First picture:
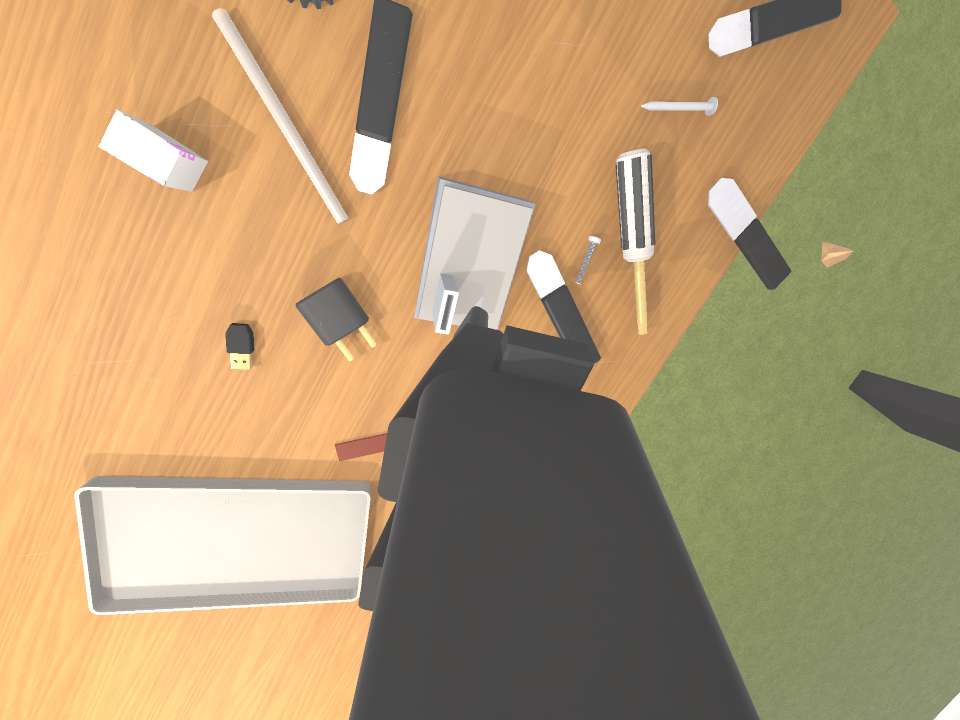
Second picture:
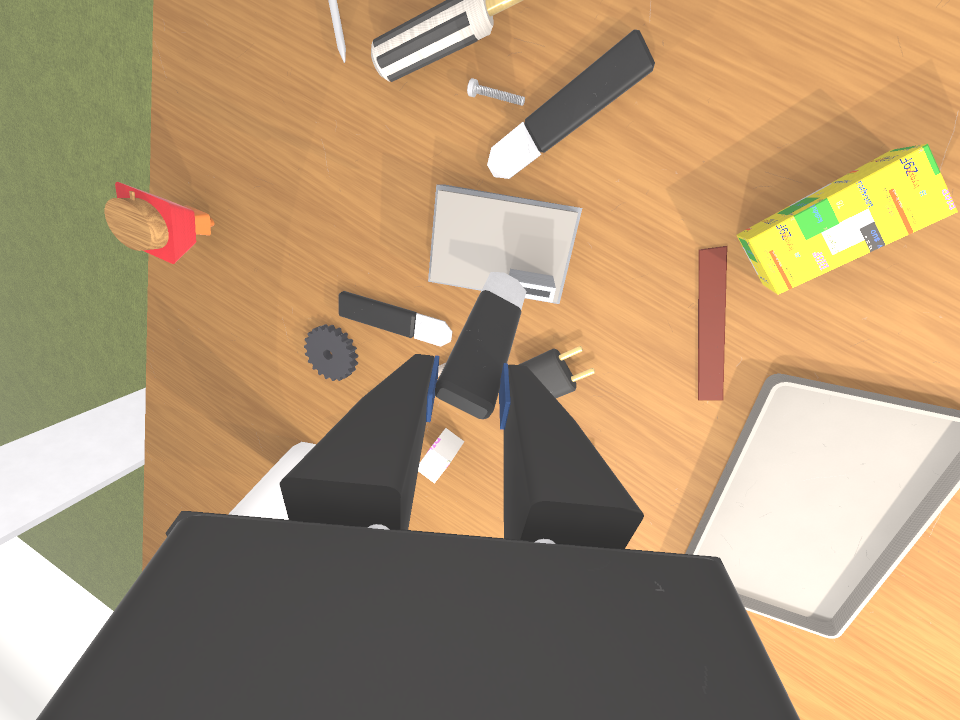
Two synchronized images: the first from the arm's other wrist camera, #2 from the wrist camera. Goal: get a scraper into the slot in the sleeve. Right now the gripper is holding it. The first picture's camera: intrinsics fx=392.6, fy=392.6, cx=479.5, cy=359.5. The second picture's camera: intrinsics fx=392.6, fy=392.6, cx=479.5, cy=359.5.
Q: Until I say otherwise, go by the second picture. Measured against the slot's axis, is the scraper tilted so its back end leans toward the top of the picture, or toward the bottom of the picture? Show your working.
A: Leading end at [510, 276]
50 mm back along its center line: [493, 322]
If it were straight, that would be at [505, 301]
The difference has a component of 21.5 px toward the bottom of the picture
At about 2.1 px/mm, that's 21.5 / 2.1 = 10.2 mm
Its back end leans asin(10.2 / 50) = 12° that way, so its leading end points toward the top of the picture
=> down
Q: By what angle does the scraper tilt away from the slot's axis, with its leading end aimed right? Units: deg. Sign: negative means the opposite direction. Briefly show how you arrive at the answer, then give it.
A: Leading end at [510, 276]
50 mm back along its center line: [493, 322]
If it were straight, that would be at [505, 301]
The difference has a component of 11.7 px left
At about 2.19 px/mm, that's 11.7 / 2.19 = 5.3 mm
Its back end leans asin(5.3 / 50) = 6° that way, so its leading end points right
=> +6
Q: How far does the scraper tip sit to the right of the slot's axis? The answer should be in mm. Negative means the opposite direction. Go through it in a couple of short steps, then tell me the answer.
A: Leading end at [510, 276], slot at [530, 291]
Gap along the axis ≈ 20.2 mm
Pushed straight in, it lands at [512, 269]
Its miss has a component of 19.1 px left
Scale that way ≈ 1.64 px/mm
Offset = 19.1 / 1.64 = 11.6 mm
=> -11.6
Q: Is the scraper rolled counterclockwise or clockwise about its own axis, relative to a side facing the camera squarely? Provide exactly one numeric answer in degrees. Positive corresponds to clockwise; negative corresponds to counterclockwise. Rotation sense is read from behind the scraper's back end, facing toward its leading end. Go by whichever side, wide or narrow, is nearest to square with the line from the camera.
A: +8
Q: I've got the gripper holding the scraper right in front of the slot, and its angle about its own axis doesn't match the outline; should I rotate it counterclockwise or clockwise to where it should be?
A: Rotate it 19° counterclockwise.
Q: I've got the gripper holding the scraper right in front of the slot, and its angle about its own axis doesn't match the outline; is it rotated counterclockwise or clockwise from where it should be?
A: It's rotated 19° clockwise from where it should be.
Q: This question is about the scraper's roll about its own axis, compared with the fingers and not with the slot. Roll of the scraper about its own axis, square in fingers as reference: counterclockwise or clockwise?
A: clockwise
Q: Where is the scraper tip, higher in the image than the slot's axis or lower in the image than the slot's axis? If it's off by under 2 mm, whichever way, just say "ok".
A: higher
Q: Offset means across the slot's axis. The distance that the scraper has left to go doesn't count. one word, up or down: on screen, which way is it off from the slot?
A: up
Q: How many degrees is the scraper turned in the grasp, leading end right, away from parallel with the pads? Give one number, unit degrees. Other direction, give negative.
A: +11
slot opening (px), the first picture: [446, 312]
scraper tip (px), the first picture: [473, 308]
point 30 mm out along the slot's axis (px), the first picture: [451, 333]
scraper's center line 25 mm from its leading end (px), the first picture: [471, 321]
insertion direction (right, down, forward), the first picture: [-0.16, -0.49, 0.85]
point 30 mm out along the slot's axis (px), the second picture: [530, 305]
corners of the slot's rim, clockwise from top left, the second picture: [511, 285], [550, 291], [549, 297], [510, 291]
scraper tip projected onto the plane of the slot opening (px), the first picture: [469, 296]
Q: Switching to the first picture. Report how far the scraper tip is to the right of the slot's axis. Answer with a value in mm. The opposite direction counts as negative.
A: +16.7
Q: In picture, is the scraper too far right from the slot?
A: Yes
